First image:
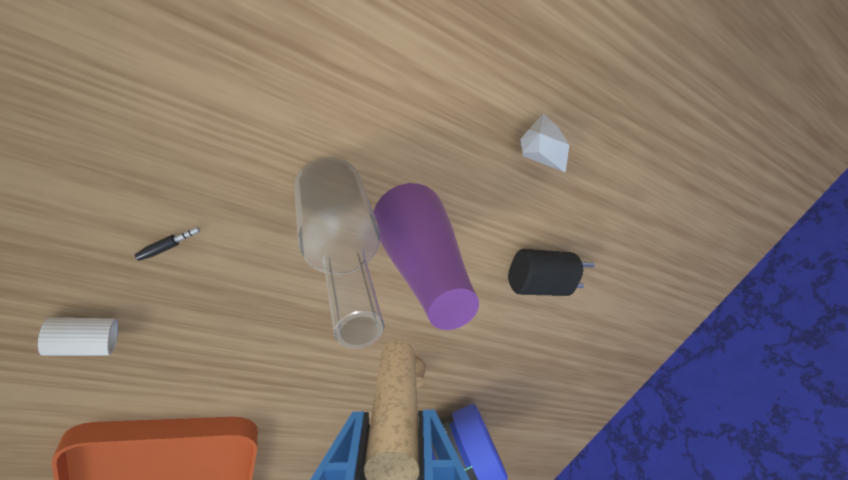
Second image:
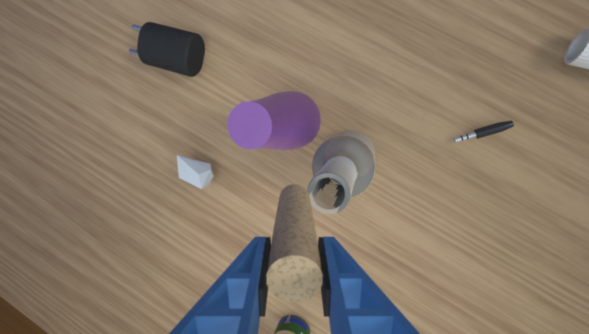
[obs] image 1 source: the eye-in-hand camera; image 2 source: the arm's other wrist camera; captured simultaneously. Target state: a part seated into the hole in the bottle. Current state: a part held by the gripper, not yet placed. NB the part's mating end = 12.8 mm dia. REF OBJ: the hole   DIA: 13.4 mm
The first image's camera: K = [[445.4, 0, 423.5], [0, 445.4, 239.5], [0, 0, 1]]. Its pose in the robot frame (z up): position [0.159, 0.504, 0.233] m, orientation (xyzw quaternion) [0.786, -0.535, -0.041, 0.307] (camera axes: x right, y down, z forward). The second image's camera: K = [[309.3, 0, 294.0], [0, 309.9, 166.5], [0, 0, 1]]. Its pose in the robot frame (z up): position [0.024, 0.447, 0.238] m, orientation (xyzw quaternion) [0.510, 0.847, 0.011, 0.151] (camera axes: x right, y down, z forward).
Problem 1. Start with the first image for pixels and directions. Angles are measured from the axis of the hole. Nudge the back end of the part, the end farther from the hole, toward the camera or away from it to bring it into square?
Away from it

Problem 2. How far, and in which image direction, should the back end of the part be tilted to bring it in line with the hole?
13° to the right

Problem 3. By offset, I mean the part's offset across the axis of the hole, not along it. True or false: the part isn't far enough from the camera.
False
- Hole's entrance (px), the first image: (359, 331)
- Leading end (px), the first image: (398, 354)
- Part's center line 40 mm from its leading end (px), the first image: (392, 454)
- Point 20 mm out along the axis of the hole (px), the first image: (369, 374)
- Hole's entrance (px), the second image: (328, 193)
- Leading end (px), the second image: (294, 198)
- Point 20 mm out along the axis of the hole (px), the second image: (320, 208)
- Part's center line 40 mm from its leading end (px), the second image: (294, 266)
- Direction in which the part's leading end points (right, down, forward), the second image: [0.00, -0.34, 0.94]
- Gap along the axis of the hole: 13.3 mm
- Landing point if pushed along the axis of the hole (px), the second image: (302, 189)
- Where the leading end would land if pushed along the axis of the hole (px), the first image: (390, 327)
